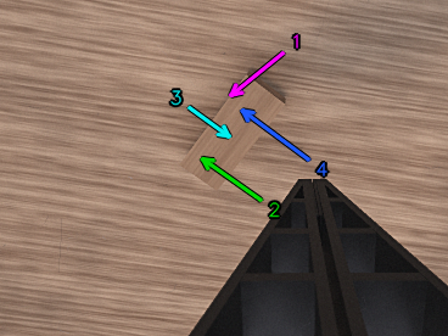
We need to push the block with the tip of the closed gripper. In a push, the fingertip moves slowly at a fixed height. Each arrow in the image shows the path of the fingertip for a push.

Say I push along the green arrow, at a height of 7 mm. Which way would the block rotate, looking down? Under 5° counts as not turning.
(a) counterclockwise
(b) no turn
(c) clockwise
c
